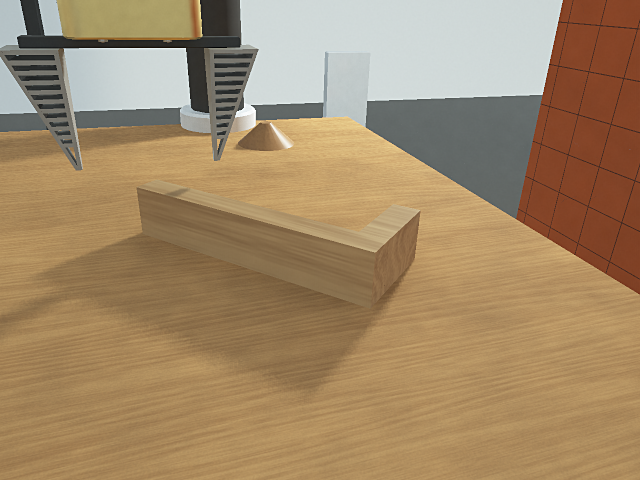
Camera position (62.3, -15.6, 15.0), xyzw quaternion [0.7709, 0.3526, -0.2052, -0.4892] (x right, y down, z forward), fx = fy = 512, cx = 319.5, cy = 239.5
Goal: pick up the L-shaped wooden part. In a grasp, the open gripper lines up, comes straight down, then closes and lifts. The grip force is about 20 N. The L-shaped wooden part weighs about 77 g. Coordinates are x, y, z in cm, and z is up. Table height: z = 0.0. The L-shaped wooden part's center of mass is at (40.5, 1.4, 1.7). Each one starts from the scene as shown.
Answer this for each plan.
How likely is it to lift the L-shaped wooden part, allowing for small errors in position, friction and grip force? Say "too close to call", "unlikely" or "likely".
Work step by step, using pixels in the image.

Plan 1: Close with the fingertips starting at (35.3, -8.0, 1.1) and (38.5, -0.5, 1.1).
Open fingertips: (92, 261) and (236, 244)
Their height above the table: 1.1 cm
Way in: a finger hits the L-shaped wooden part at (235, 212).
Answer: unlikely

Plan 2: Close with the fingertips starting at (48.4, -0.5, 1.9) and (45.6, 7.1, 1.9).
Open fingertips: (353, 301) and (411, 238)
Their height above the table: 1.9 cm
Way in: a finger hits the L-shaped wooden part at (413, 217).
Answer: unlikely

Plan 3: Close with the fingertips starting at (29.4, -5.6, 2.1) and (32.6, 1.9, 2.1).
Open fingertips: (93, 203) and (217, 192)
Their height above the table: 2.1 cm
Way in: clear.
The fingers overlap it by 1.2 cm from their tips.
They meet a corner or a slope.
That's too steep for friction to hold.
Answer: unlikely

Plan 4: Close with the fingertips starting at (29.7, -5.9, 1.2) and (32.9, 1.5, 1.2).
Open fingertips: (91, 219) and (216, 206)
Their height above the table: 1.2 cm
Way in: clear.
The fingers overlap it by 2.1 cm from their tips.
They meet a corner or a slope.
That's too steep for friction to hold.
Answer: unlikely

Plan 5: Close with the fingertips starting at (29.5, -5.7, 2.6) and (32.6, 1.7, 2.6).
Open fingertips: (89, 197) and (215, 186)
Their height above the table: 2.6 cm
Way in: clear.
The fingers overlap it by 0.7 cm from their tips.
They meet a corner or a slope.
That's too steep for friction to hold.
Answer: unlikely
